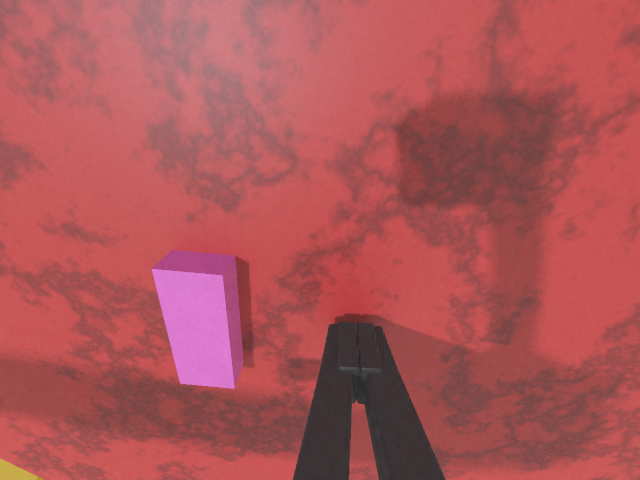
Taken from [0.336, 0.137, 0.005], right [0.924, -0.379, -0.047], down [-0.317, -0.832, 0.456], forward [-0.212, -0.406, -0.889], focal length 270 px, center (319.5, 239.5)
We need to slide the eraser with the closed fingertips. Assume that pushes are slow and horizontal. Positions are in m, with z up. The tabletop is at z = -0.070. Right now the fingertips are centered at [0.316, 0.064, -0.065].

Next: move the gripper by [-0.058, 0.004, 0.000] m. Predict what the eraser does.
It slides, and turns clockwise by about 35° (seen from above).

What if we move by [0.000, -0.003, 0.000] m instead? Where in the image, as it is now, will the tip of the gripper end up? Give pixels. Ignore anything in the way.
[357, 345]
